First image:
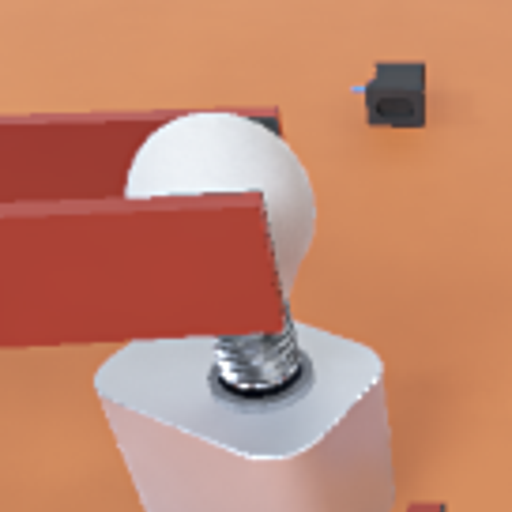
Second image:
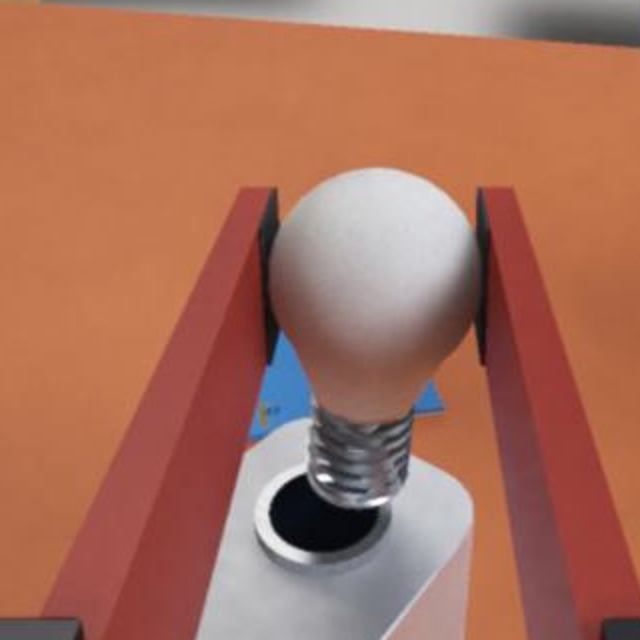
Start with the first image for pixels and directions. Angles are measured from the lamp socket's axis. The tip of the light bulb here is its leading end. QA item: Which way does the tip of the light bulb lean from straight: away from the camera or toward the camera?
The tip leans 4° away from the camera.
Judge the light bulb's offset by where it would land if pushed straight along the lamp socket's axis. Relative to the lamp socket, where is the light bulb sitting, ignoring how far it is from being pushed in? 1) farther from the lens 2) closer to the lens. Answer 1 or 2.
2
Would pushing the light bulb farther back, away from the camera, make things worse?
No
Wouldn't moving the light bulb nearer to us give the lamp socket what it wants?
No
